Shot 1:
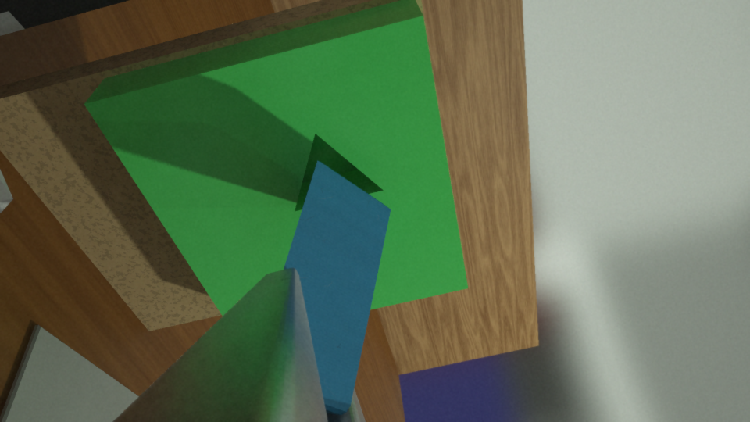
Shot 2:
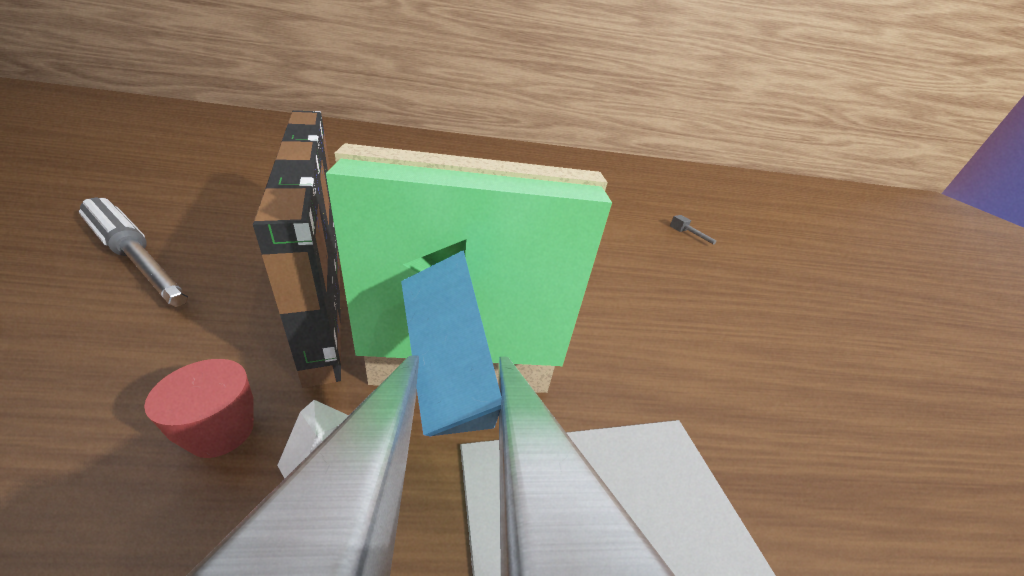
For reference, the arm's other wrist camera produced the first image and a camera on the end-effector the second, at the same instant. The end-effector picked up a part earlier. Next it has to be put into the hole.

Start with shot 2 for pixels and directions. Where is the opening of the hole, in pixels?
[444, 267]
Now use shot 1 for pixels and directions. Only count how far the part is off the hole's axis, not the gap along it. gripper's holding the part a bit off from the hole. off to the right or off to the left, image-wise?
to the right
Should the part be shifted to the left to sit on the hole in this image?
Yes
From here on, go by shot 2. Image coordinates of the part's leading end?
[442, 273]
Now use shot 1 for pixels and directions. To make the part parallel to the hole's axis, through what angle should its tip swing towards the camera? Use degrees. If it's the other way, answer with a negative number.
-20
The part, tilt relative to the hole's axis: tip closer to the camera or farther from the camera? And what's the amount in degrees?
20° closer
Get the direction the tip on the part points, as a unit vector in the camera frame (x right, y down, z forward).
[0.19, -0.84, 0.52]
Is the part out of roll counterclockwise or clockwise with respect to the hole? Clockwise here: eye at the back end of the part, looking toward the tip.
counterclockwise
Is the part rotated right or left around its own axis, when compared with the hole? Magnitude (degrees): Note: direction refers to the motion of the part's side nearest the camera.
4° left
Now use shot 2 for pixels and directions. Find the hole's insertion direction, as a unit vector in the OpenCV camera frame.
[-0.05, -0.59, 0.80]
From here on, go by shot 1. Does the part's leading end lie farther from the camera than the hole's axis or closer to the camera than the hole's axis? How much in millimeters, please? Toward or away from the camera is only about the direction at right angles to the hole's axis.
0.5 mm closer
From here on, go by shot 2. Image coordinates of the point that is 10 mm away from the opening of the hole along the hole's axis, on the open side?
[441, 283]
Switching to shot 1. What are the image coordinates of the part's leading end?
[339, 192]
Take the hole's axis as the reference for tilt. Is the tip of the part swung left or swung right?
It's swung right.
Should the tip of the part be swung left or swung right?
It should be swung left.
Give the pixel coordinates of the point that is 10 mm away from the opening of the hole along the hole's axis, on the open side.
[332, 201]
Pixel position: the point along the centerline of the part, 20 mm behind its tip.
[321, 256]
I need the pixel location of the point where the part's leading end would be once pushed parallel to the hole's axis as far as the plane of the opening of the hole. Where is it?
[338, 178]
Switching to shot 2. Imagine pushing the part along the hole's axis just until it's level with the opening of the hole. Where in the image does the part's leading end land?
[444, 263]
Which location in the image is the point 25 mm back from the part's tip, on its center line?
[455, 333]
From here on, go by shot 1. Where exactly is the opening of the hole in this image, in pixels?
[331, 179]
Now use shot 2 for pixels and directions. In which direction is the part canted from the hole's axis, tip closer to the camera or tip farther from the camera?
closer
